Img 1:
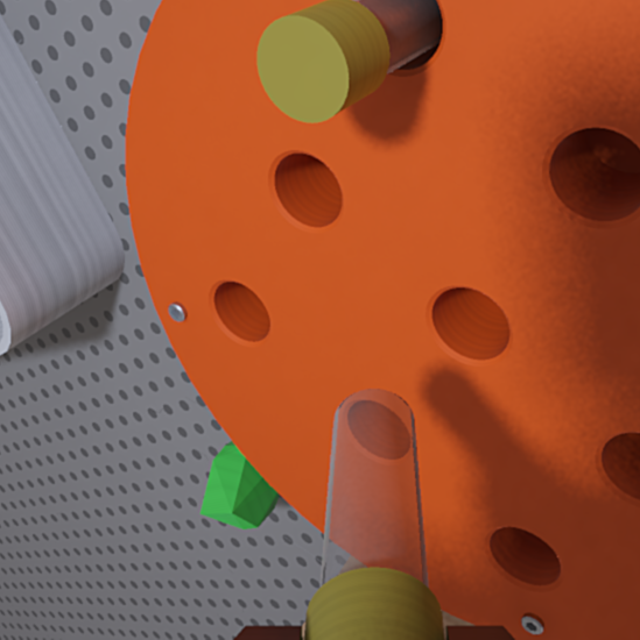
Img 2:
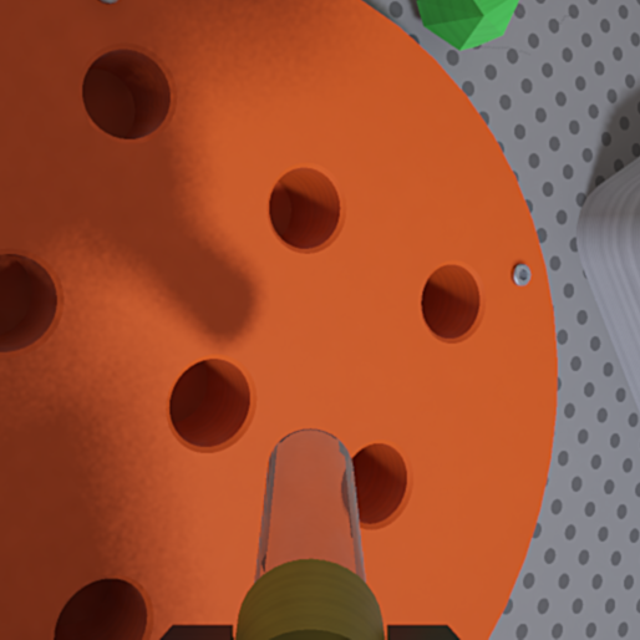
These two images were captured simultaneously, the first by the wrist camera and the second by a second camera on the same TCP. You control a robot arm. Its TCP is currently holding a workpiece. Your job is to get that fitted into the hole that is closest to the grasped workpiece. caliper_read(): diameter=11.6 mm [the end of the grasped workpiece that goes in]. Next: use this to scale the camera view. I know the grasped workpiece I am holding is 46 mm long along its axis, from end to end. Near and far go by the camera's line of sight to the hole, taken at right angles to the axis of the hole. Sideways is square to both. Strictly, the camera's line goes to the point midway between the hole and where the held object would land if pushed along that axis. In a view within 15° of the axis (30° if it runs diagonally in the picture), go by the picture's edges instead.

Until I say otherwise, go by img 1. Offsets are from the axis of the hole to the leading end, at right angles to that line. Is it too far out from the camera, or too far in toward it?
Too far in toward the camera, 2.1 mm.
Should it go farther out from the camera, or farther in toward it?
Farther out from the camera, 2.1 mm.
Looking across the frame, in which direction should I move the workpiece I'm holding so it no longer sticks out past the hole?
To the right.
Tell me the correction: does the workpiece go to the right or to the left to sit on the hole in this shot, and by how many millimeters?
To the right, 2.6 millimeters
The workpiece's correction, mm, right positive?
2.6 mm
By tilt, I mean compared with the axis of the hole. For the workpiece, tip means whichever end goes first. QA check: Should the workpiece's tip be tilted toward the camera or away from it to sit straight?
The tip should be tilted 22.2° toward the camera.
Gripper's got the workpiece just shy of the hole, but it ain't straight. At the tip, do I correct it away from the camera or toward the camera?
Toward
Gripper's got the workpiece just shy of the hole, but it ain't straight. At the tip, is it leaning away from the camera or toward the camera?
Away
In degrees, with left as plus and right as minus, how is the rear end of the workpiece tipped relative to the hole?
-21.0°
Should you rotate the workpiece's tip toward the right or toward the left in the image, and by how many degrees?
Toward the right, 21.0°
